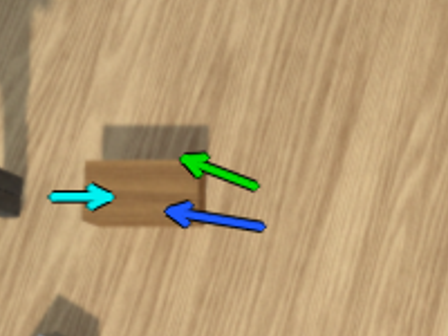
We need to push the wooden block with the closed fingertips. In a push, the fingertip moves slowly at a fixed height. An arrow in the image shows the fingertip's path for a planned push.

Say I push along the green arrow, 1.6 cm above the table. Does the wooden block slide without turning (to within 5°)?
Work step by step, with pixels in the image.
The push goes from (254, 186) to (185, 159).
In the image, it goes mostly left.
The center of mass is at (147, 194).
The push's line passes above the center of mass.
Pushing left, above the center of mass, turns it counterclockwise.
Answer: No.
